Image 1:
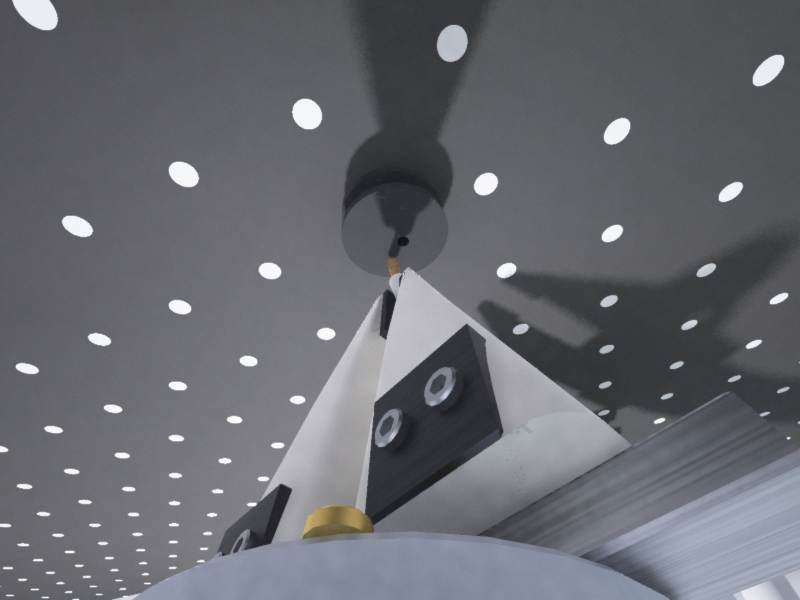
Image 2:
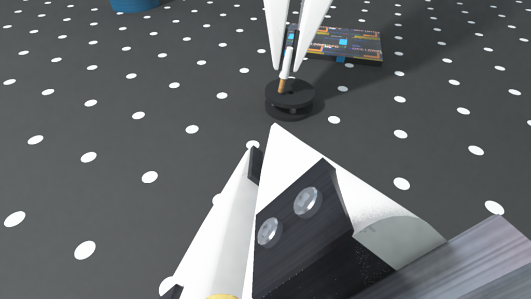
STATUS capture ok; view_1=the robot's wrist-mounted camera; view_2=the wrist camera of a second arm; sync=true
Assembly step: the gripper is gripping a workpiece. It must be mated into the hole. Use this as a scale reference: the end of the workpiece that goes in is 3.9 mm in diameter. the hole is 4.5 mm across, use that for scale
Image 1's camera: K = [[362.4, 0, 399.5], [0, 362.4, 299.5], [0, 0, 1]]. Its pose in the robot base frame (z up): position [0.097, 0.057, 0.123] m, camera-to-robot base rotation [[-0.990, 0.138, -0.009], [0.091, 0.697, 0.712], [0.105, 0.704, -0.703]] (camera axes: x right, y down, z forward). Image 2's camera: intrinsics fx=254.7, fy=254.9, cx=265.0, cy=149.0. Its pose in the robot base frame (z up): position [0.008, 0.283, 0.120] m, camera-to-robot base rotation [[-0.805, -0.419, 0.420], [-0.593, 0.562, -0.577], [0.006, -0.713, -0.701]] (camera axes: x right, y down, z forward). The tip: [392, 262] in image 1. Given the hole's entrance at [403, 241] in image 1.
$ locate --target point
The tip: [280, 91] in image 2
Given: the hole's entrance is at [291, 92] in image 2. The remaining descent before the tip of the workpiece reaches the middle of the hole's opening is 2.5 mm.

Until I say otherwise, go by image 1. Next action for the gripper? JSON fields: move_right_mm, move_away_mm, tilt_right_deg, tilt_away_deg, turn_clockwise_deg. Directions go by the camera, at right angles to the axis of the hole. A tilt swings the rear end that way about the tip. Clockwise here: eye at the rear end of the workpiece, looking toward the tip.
{"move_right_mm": 5.2, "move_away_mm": -6.9, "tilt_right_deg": -6, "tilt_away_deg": 6, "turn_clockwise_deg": 0}
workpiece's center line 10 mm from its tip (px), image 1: [397, 277]
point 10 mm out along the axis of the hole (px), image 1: [406, 258]
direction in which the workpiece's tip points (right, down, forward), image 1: [-0.20, -0.61, 0.77]
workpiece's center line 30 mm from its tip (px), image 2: [289, 52]
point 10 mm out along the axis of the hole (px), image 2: [292, 80]
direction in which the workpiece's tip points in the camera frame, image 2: [-0.15, 0.72, 0.68]
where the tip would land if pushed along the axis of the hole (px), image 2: [280, 94]
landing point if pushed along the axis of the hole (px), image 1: [391, 258]
